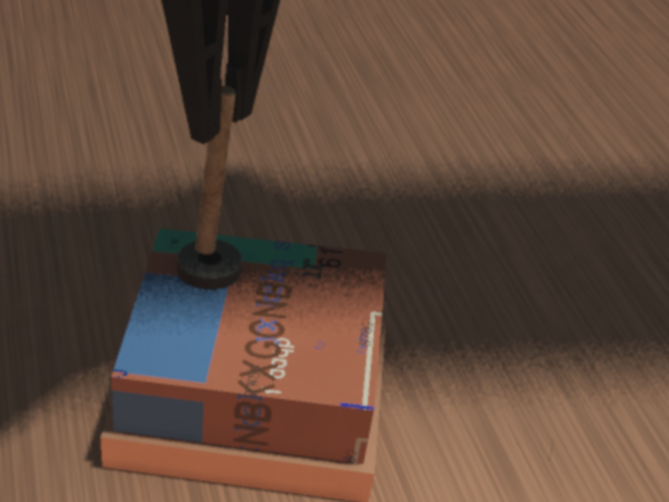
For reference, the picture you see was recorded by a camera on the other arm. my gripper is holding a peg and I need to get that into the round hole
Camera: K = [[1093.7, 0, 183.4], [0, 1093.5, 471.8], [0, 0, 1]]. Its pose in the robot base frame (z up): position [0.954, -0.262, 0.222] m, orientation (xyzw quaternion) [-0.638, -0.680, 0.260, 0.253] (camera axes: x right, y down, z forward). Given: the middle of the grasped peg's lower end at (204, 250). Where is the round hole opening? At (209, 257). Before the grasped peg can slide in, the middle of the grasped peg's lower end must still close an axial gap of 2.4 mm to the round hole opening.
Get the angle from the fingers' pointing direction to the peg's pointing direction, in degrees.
7°

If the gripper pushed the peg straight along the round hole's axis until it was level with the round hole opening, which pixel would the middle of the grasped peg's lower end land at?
(204, 256)

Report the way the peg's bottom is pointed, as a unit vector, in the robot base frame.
[0.09, -0.08, -0.99]

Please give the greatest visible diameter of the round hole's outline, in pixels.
24 px

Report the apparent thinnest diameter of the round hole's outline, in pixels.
15 px

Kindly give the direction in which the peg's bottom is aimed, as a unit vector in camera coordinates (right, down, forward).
[-0.10, 0.74, 0.67]

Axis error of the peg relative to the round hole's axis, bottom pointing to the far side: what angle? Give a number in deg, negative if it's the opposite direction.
-5

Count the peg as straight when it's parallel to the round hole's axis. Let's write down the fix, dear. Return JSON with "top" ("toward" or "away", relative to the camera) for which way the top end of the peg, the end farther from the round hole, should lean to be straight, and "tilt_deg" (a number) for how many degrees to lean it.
{"top": "toward", "tilt_deg": 5}

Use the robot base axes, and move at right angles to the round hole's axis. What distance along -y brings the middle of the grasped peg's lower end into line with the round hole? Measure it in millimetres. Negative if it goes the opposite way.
-1.4

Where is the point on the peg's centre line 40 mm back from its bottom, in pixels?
(221, 113)

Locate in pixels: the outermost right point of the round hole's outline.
(221, 257)

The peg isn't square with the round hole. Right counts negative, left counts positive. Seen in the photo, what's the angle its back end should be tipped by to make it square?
5°

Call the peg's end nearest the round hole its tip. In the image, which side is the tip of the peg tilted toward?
Left

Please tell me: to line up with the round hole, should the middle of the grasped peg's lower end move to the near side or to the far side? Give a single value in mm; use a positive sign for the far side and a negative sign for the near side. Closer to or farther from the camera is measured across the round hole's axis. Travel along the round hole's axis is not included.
-0.2

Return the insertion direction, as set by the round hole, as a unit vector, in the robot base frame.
[0.00, 0.00, -1.00]
